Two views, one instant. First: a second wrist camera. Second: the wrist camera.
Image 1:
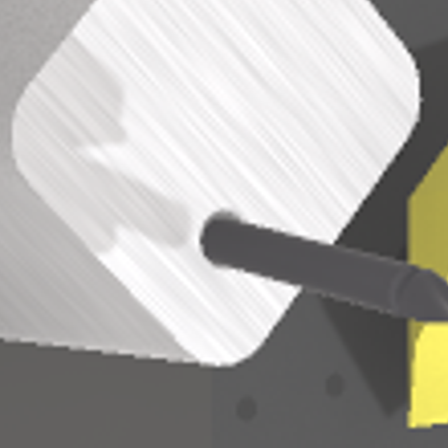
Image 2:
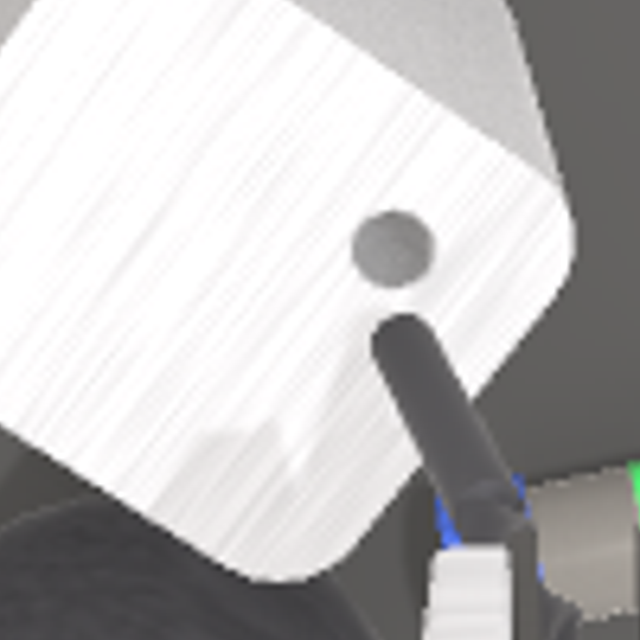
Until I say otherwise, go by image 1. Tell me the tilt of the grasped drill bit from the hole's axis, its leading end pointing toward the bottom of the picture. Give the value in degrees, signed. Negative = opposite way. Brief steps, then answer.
Leading end at (217, 239)
20 mm back along its center line: (370, 280)
If it were straight, that would be at (372, 244)
The difference has a component of 36.2 px toward the bottom of the picture
At about 13.36 px/mm, that's 36.2 / 13.36 = 2.7 mm
Its tail end leans asin(2.7 / 20) = 8° that way, so its leading end points toward the top of the picture
=> -8
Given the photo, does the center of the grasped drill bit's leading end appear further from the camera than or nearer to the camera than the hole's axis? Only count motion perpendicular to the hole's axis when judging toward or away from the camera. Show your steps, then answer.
Image 1: leading end at (217, 239), hole at (225, 239)
Image 2: leading end at (401, 341), hole at (392, 251)
Let g be the gap along the axis, d the offset away from image 1's camera, and s the offset downward in image 1
s ≈ 0.1 mm
In image 1 it looks -0.7 mm out along the axis: 0.58 g + 0.81 d = -0.7
In image 2 it looks 5.3 mm out along the axis: 0.36 g - 0.93 d + 0.06 s = 5.3
Solving: g = 4.4 mm, d = -4.0 mm
=> Nearer
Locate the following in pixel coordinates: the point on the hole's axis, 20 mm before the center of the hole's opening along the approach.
(375, 244)
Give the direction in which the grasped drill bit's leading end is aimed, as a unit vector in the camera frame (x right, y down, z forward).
[-0.53, -0.20, 0.82]
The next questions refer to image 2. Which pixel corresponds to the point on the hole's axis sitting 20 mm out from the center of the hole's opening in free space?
(410, 384)
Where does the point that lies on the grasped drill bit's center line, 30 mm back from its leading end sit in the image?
(511, 559)
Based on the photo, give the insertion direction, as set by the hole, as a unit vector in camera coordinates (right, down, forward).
[-0.04, -0.35, 0.93]
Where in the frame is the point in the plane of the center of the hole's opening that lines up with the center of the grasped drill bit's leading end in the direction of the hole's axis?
(398, 313)
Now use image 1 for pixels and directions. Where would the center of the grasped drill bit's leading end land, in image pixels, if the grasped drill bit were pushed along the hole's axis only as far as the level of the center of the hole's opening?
(187, 238)
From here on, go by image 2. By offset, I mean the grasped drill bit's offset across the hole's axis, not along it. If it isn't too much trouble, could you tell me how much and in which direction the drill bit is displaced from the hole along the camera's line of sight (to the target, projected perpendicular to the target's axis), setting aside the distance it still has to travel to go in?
4.0 mm away from the camera
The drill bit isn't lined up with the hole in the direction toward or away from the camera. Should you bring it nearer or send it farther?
Nearer
